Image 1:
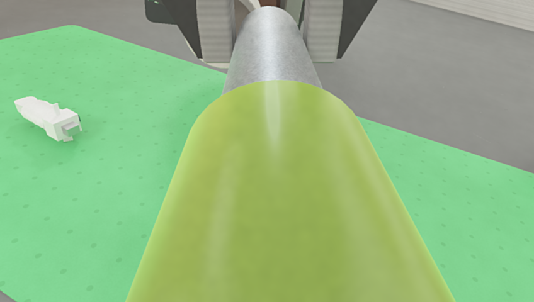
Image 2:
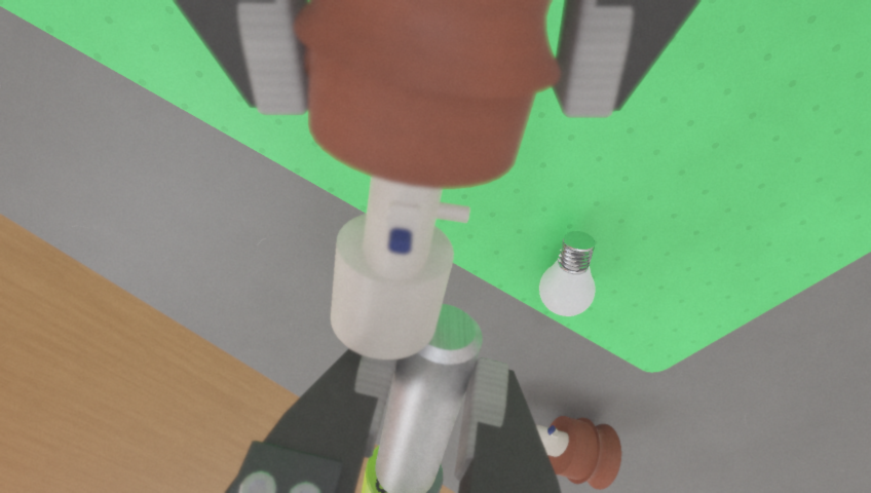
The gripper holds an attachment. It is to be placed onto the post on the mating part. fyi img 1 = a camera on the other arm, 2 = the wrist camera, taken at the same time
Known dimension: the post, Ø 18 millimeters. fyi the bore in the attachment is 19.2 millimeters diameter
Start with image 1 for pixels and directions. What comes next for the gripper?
Shift the attachment 13.5 mm right and 2.2 mm down in the image. Then push it straight on.
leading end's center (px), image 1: [222, 30]
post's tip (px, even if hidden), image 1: [268, 38]
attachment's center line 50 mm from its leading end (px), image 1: [234, 2]
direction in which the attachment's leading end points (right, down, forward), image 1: [0.02, 0.55, -0.83]
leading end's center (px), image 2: [383, 318]
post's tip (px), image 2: [445, 326]
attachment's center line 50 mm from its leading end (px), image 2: [420, 103]
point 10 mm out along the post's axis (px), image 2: [454, 293]
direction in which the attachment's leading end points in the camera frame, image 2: [-0.18, 0.78, 0.60]
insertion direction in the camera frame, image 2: [-0.18, 0.78, 0.60]
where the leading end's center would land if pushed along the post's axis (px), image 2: [383, 319]
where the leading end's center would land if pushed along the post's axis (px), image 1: [222, 30]
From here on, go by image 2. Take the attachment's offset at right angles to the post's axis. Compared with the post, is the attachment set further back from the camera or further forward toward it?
Further forward
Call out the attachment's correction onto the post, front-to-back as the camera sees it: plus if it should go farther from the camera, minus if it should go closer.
+2.0 mm
